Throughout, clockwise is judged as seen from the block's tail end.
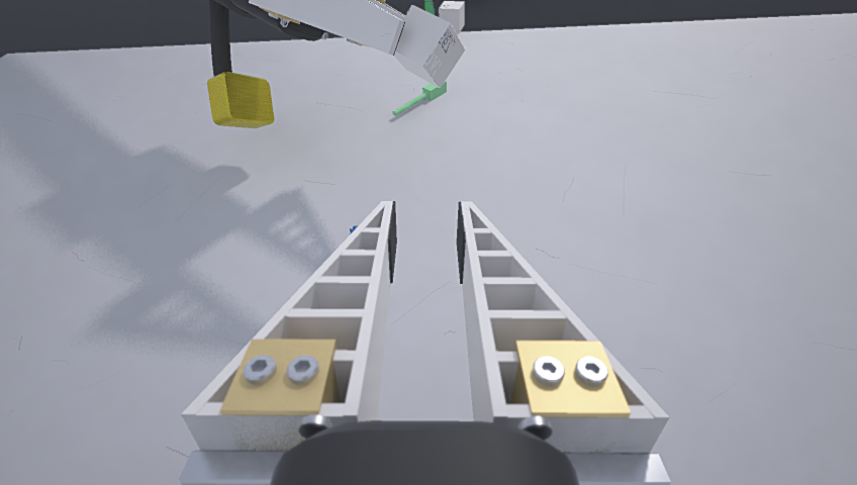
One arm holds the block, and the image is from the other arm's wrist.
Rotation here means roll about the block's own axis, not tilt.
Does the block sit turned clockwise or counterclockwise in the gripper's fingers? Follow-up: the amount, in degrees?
Counterclockwise, 20 deg

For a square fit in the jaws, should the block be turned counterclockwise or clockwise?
Clockwise
